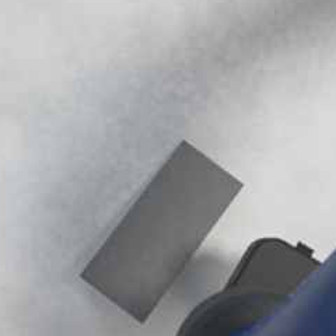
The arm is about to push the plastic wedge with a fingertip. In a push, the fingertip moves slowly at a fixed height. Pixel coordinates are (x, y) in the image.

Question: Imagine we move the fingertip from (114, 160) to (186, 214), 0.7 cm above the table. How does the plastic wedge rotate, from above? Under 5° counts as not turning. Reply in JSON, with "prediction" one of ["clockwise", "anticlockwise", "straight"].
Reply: {"prediction": "clockwise"}
